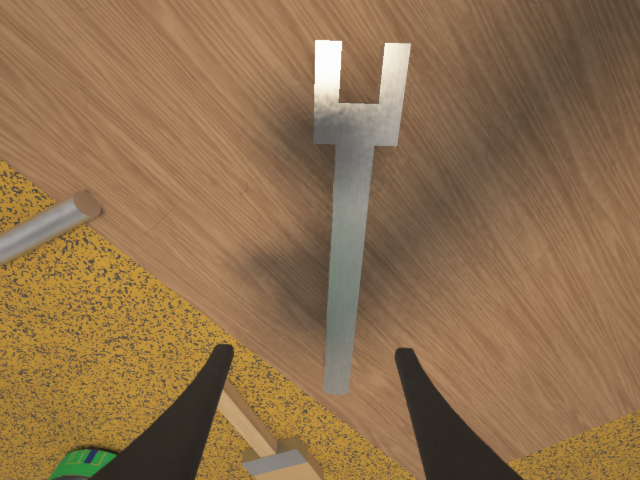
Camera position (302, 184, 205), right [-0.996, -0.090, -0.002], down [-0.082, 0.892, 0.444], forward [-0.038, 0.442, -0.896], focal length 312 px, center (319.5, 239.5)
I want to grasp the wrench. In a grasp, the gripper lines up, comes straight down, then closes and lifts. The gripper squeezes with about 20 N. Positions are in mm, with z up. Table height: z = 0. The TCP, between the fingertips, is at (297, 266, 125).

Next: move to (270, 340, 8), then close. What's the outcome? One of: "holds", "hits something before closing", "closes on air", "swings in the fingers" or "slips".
swings in the fingers

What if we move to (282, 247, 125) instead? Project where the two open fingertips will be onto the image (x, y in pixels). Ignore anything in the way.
(278, 310) and (451, 313)

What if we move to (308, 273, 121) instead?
(206, 354) and (359, 357)

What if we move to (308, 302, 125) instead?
(206, 414) and (348, 416)

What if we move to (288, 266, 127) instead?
(256, 356) and (419, 359)

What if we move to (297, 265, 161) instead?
(195, 461) and (428, 465)

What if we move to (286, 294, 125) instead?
(263, 404) and (407, 407)

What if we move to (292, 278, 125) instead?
(247, 374) and (400, 377)
